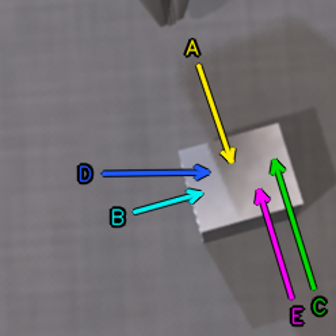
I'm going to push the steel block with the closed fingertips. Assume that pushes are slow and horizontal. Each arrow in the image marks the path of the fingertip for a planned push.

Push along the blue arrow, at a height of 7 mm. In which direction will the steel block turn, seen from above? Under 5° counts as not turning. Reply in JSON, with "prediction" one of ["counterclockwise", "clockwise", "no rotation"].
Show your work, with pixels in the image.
The push goes from (103, 173) to (207, 172).
In the image, it goes mostly right.
The center of mass is at (239, 185).
The push's line passes above the center of mass.
Pushing right, above the center of mass, turns it clockwise.
Answer: {"prediction": "clockwise"}
